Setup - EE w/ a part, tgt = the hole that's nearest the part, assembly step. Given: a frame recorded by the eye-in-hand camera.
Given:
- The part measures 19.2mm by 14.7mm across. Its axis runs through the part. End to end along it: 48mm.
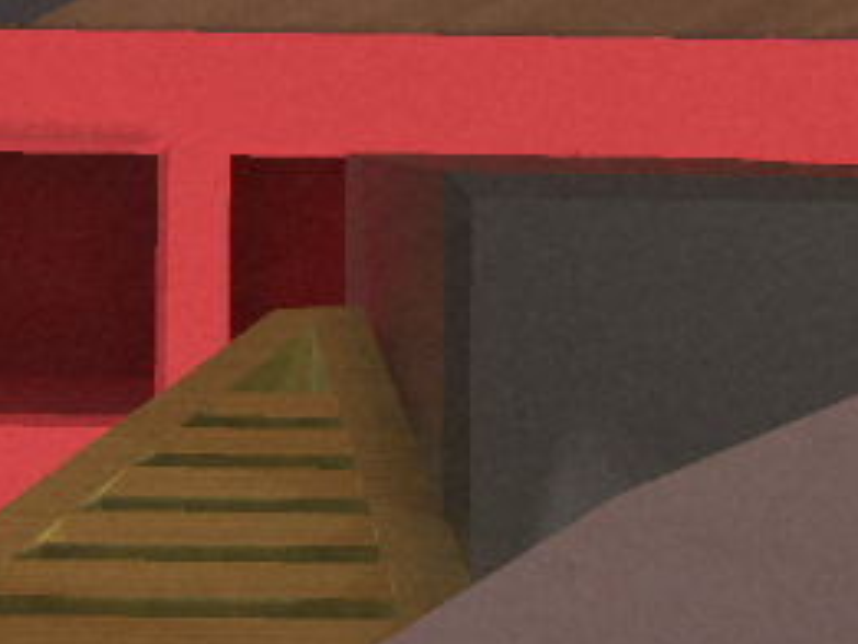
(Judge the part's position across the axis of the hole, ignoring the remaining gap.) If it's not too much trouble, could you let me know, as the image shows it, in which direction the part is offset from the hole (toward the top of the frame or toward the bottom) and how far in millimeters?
Toward the top of the frame, 0.9 mm
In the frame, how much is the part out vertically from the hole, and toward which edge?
0.9 mm, toward the top edge
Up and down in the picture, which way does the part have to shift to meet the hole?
Down
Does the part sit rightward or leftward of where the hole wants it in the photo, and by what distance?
Rightward, 4.9 mm
